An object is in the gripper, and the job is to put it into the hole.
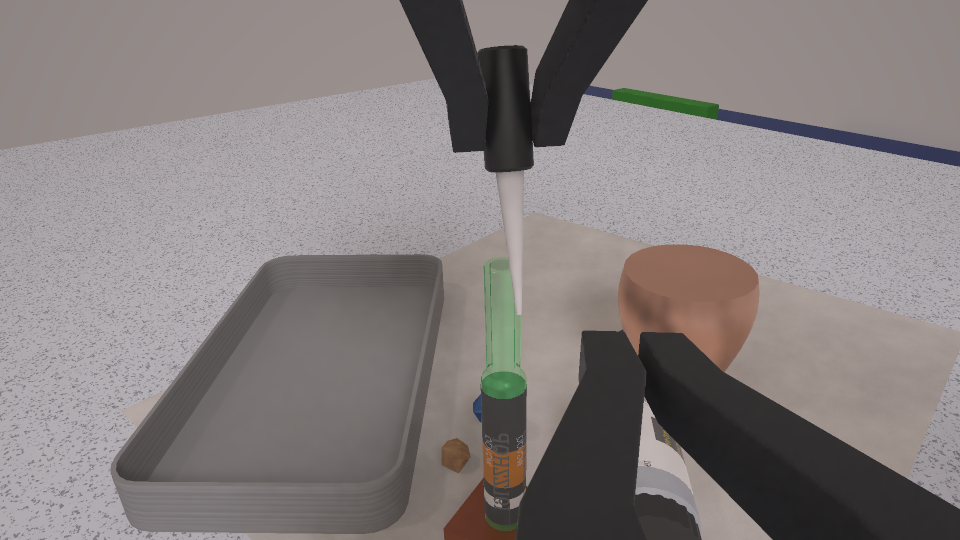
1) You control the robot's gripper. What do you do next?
Swing the object's back end 3° right and 13° to the near side, pivoting on its bottom. Shift the object 0.6 cm left and 4.2 cm to the far side. Then slide it straight in.
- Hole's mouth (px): (502, 264)
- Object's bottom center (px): (519, 314)
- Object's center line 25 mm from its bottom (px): (514, 240)
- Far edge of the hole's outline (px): (502, 259)
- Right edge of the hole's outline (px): (514, 264)
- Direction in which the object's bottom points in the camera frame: [0.08, 0.97, 0.23]
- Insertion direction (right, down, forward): [0.03, 0.90, 0.45]
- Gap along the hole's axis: 0.2 cm
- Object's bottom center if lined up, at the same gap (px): (502, 260)
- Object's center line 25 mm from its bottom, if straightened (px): (519, 246)
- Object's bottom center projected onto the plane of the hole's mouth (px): (519, 319)
